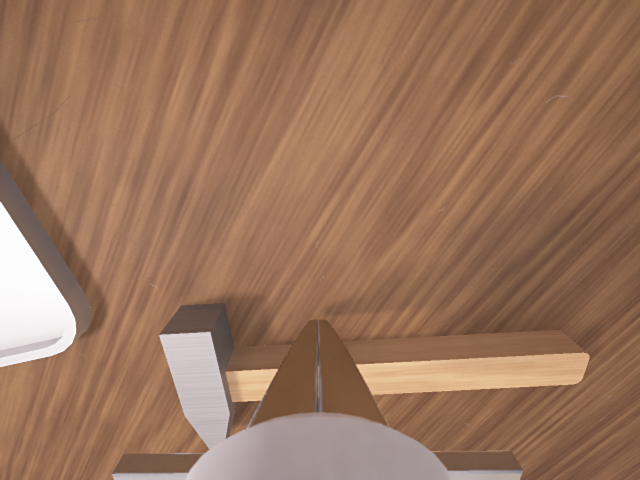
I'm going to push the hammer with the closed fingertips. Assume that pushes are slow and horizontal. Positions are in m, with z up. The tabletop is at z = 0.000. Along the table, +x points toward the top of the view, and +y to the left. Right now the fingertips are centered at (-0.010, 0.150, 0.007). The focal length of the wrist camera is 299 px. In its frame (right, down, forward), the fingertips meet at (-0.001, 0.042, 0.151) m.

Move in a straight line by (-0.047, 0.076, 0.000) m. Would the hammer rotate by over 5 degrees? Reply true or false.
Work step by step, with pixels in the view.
The push goes from (318, 323) to (183, 393).
In the view, it goes mostly left.
The center of mass is at (232, 373). Projected to the push's height, it's at (234, 367).
The push's line passes through the center of mass.
Pushing left, through the center of mass, slides it with almost no turn.
Answer: false
